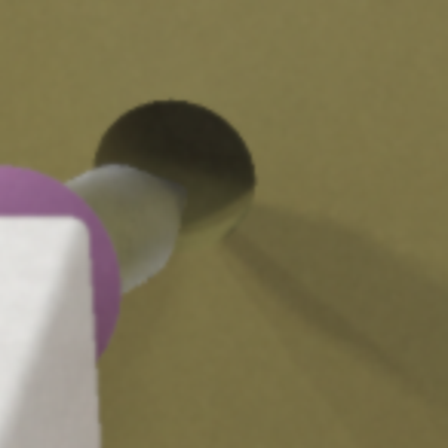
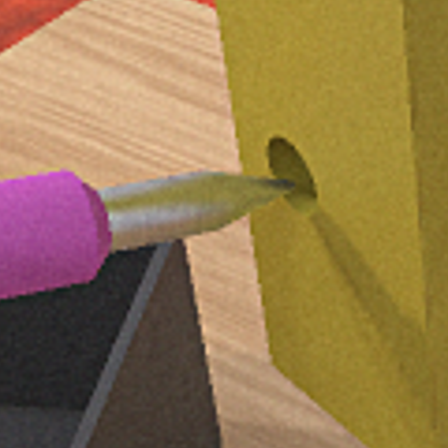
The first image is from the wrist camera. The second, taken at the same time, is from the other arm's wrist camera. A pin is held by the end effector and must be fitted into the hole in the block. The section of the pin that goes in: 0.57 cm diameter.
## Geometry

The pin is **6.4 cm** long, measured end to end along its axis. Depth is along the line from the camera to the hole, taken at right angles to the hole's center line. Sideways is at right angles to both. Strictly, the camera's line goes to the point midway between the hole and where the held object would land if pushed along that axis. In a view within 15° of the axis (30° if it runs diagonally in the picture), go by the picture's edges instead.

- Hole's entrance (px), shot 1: (174, 176)
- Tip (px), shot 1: (179, 193)
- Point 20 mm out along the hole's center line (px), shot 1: (78, 346)
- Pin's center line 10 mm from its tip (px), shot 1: (106, 231)
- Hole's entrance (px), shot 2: (292, 176)
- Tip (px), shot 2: (292, 185)
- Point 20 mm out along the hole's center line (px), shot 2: (110, 263)
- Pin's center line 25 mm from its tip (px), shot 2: (39, 232)
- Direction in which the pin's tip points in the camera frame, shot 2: [0.84, -0.25, 0.49]
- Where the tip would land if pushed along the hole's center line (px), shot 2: (294, 184)
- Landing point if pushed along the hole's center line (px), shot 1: (180, 191)
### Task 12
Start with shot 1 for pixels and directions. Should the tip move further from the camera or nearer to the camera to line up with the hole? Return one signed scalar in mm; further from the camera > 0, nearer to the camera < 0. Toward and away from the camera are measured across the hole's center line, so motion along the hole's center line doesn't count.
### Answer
-0.5
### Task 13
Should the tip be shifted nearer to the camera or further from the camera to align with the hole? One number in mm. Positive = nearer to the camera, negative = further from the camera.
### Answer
0.5
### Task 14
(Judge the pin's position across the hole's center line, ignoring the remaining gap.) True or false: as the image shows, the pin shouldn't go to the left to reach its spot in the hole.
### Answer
False
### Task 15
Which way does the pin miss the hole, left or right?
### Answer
right
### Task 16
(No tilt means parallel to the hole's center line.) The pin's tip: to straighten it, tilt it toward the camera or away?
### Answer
Toward, by 6°.
